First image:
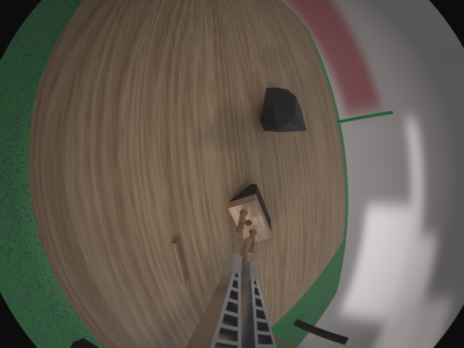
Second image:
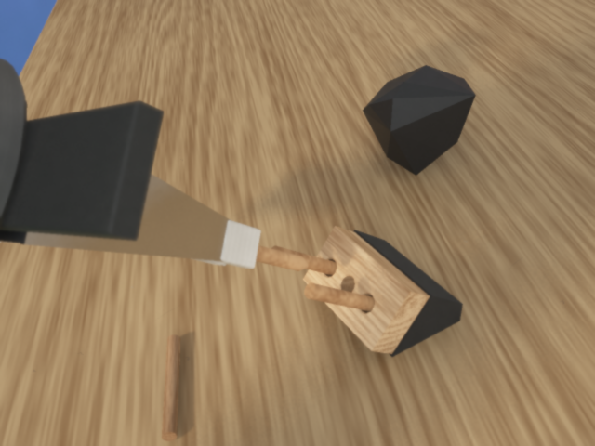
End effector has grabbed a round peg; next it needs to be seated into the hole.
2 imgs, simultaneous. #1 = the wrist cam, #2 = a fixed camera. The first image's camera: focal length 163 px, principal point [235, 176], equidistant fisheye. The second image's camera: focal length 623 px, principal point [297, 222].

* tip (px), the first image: [248, 237]
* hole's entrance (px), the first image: [248, 223]
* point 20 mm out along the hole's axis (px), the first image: [246, 236]
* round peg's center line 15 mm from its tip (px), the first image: [245, 249]
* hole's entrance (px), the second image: [347, 284]
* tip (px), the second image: [306, 265]
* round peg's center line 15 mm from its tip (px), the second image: [273, 257]
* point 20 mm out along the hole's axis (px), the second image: [312, 276]
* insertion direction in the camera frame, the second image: [0.70, 0.23, 0.68]
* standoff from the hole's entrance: 24.3 mm
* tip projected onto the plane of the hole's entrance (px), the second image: [349, 276]
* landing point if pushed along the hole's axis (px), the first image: [250, 221]
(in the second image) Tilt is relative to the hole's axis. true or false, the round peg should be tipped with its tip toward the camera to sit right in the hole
false
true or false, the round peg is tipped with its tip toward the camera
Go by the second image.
true
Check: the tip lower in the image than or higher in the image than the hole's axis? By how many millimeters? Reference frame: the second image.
3.4 mm higher
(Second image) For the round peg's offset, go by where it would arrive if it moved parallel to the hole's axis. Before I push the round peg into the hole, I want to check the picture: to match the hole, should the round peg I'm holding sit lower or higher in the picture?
lower
